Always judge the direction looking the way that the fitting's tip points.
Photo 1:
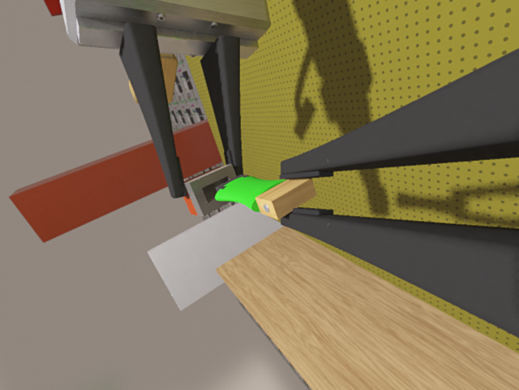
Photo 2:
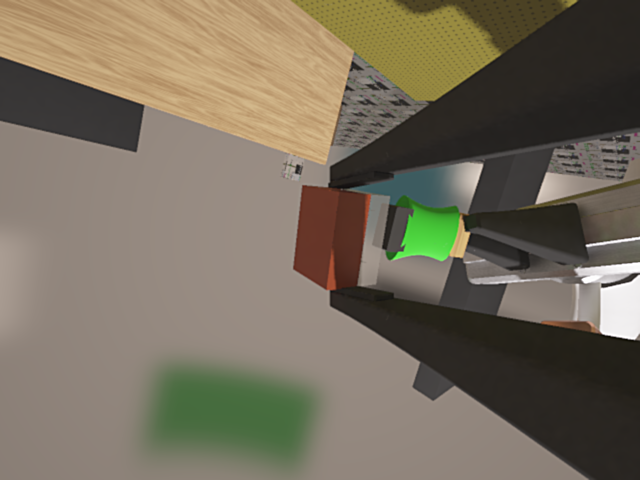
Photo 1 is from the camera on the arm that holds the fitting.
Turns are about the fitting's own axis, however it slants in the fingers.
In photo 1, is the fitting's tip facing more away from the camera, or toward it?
Away
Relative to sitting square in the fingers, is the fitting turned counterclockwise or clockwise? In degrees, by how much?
Counterclockwise, 26°
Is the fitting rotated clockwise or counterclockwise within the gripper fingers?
Counterclockwise
